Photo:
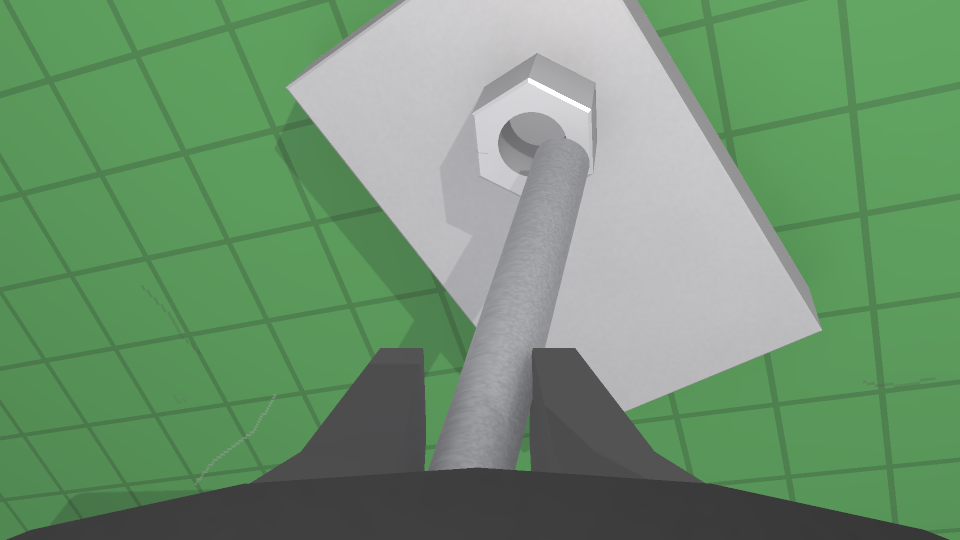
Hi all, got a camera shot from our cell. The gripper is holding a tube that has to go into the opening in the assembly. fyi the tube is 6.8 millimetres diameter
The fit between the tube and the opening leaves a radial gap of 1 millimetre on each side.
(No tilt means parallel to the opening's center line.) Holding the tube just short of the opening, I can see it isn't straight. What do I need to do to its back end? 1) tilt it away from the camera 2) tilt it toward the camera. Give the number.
2
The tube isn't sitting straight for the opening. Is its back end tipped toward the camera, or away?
Away
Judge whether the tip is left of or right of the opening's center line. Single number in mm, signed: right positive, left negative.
4.0
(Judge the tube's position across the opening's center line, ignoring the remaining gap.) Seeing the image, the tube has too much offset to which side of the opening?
The right
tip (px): (561,162)
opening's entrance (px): (532,145)
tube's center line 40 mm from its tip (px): (489,410)
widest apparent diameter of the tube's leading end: 56 px
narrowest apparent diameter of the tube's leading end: 46 px
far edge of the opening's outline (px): (525,176)
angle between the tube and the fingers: 19 degrees
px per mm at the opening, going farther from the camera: 7.5
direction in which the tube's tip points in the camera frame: [0.23, -0.63, 0.74]
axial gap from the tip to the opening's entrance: 3.3 mm
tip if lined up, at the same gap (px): (529,155)
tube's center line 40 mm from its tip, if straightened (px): (522,358)
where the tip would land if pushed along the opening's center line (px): (564,151)
